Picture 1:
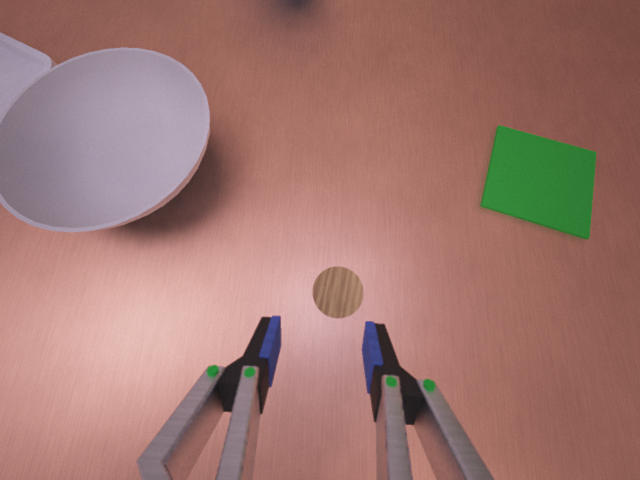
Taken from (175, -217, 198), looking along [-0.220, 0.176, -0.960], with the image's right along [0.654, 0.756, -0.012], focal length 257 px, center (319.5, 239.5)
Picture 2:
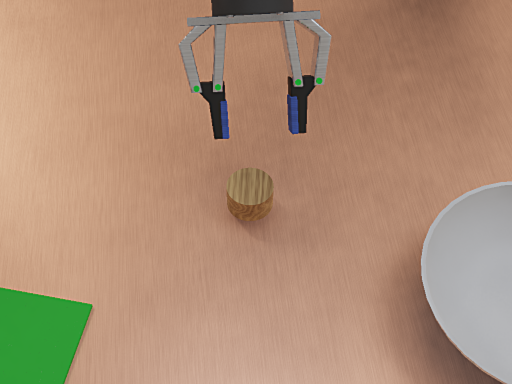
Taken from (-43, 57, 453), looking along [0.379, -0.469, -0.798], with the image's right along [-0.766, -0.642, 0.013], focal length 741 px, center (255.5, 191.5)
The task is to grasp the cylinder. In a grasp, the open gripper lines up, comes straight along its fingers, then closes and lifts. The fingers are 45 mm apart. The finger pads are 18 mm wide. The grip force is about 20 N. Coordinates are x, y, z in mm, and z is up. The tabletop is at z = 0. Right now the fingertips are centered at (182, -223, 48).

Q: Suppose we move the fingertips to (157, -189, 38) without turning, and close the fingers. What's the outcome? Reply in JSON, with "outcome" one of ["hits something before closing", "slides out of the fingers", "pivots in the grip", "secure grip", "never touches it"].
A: {"outcome": "never touches it"}

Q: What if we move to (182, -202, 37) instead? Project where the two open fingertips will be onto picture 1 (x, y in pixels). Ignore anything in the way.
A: (311, 305) and (386, 309)

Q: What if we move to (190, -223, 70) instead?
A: (285, 347) and (383, 353)

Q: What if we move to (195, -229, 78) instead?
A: (279, 369) and (386, 376)

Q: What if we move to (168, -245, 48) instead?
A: (234, 337) and (316, 342)

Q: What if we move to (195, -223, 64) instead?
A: (293, 354) and (387, 360)

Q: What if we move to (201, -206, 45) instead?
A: (326, 336) and (407, 341)

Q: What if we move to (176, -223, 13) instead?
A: (283, 320) and (349, 324)
